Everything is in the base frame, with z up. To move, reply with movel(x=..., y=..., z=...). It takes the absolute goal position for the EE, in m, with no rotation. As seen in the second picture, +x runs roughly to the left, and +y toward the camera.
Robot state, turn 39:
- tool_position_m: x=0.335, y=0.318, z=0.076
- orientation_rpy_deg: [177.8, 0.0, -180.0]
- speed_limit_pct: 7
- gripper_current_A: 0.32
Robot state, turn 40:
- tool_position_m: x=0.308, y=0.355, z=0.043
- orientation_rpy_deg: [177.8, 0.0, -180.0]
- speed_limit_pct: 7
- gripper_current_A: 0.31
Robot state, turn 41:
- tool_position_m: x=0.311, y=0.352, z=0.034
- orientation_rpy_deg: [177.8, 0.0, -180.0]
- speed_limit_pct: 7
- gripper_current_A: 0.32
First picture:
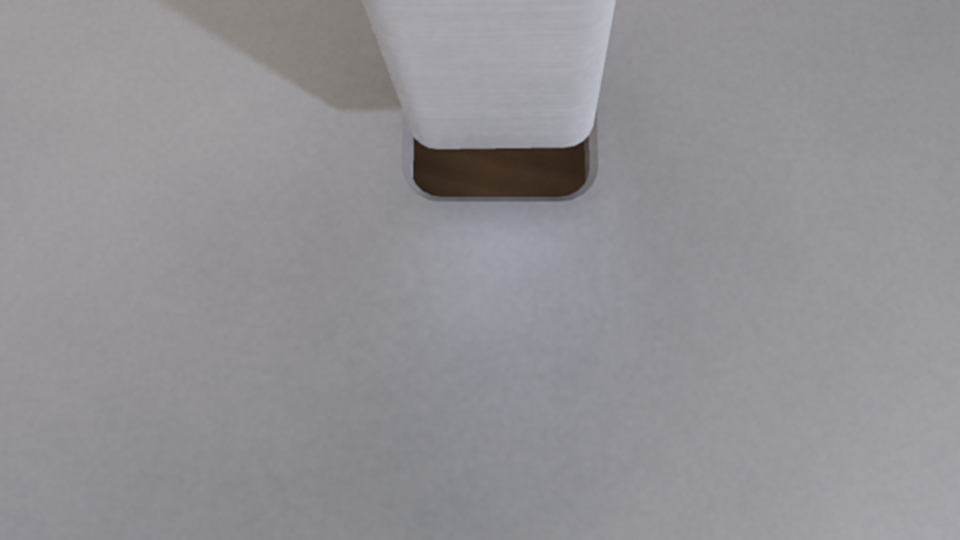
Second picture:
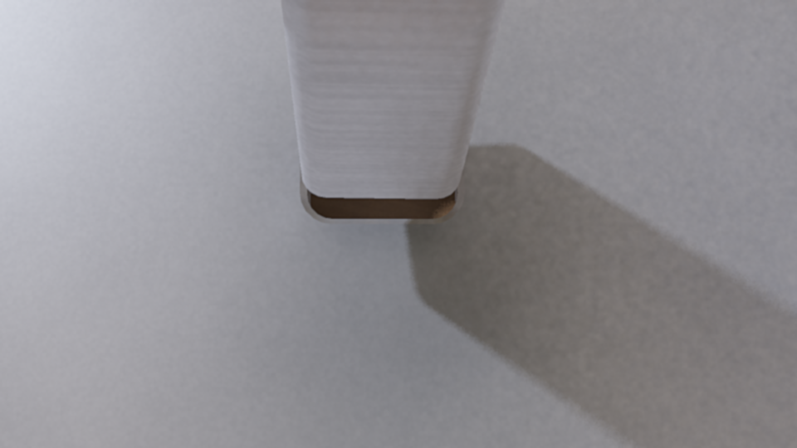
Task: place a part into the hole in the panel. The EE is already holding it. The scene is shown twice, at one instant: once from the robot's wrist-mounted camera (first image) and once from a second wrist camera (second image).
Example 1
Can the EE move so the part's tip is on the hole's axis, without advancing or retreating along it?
movel(x=0.311, y=0.351, z=0.034)
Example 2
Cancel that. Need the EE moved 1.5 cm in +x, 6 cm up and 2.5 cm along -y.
movel(x=0.326, y=0.327, z=0.094)
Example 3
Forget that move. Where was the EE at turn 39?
x=0.335, y=0.318, z=0.076
